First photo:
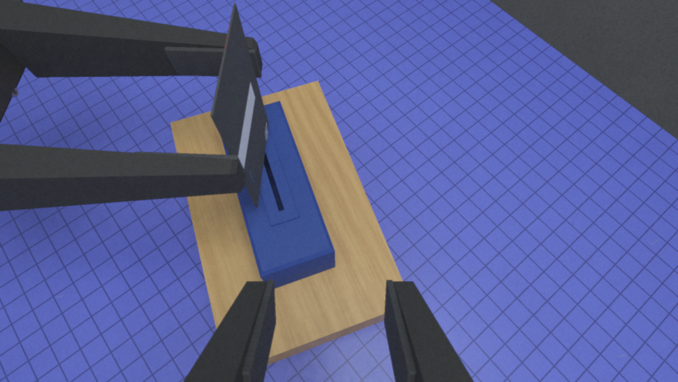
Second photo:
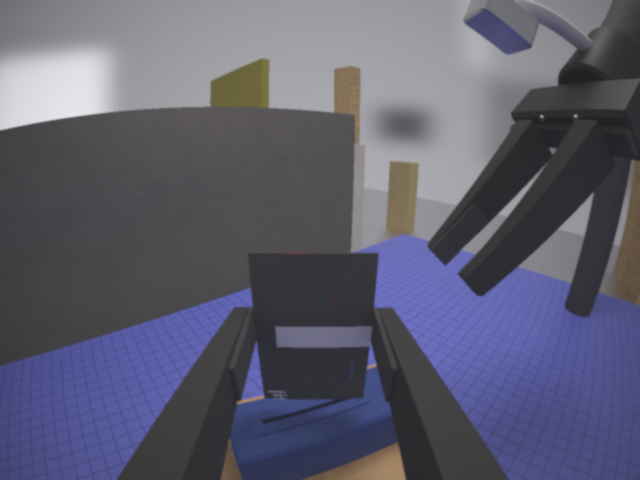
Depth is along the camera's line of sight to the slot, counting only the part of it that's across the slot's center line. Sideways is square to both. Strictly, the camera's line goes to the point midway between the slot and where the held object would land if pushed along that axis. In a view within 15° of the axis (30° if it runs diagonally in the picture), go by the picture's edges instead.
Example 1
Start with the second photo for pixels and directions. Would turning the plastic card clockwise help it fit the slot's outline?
No.
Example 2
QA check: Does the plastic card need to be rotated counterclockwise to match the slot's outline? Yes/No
Yes
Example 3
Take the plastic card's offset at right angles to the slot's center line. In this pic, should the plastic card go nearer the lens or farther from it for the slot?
Farther
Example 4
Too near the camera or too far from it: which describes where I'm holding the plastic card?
Too near the camera.
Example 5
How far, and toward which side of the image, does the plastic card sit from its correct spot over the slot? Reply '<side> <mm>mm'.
right 2.1mm
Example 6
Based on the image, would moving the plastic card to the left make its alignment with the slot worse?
No
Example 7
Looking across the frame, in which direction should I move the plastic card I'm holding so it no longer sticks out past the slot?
To the left.
